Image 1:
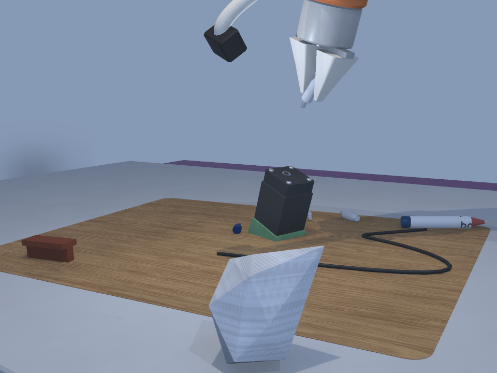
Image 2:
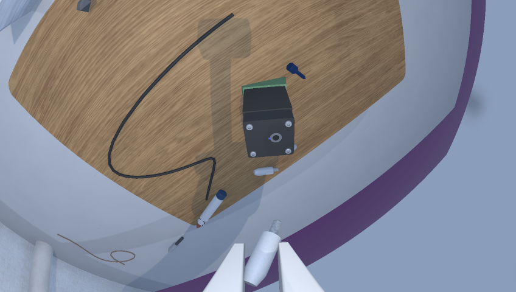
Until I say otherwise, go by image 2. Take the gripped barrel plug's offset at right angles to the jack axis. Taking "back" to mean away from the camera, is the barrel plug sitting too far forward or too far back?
too far forward
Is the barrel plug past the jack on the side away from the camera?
No
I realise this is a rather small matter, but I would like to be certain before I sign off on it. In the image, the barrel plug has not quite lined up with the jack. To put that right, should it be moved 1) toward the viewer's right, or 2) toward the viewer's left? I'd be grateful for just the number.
1
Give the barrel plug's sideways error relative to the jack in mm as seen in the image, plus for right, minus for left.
-5.5 mm
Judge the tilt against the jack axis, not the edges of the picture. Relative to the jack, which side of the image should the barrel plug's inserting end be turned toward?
Left
